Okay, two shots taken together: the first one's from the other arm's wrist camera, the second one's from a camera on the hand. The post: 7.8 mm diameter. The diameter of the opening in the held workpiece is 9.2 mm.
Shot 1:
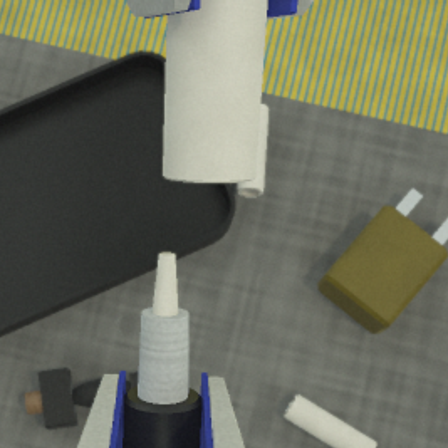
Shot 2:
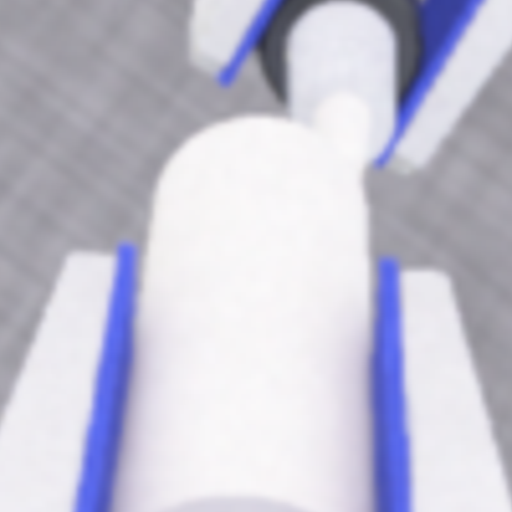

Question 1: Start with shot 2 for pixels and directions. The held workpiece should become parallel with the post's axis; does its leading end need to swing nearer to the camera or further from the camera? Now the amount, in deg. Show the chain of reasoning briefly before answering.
Leading end at x=259, y=213
30 mm back along its center line: x=246, y=465
If it were straight, that would be at x=246, y=465
The difference has a component of 0.0 px further from the camera
At about 16.97 px/mm, that's 0.0 / 16.97 = 0.0 mm
Its back end leans asin(0.0 / 30) = 0° that way
Answer: 0°
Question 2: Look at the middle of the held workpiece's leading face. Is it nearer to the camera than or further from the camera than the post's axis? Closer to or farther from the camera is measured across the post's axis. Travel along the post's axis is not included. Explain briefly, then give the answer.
Shot 2: leading end at x=259, y=213, post at x=343, y=173
Shot 1: leading end at x=208, y=178, post at x=167, y=254
Let g be the gap along the axis, d the offset away from shot 2's camera, and s the offset to the right in shot 2
s ≈ -5.2 mm
In shot 2 it looks 2.3 mm out along the axis: 0.41 g + 0.91 d + 0.04 s = 2.3
In shot 1 it looks 10.6 mm out along the axis: 0.98 g + 0.17 d - 0.09 s = 10.6
Solving: g = 10.7 mm, d = -2.1 mm
Answer: Nearer
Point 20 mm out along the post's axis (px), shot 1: x=171, y=106
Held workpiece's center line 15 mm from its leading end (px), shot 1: x=214, y=61
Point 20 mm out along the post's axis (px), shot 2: x=345, y=313
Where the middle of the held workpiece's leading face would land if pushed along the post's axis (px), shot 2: x=263, y=144
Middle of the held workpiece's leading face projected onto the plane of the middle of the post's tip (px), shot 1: x=205, y=253
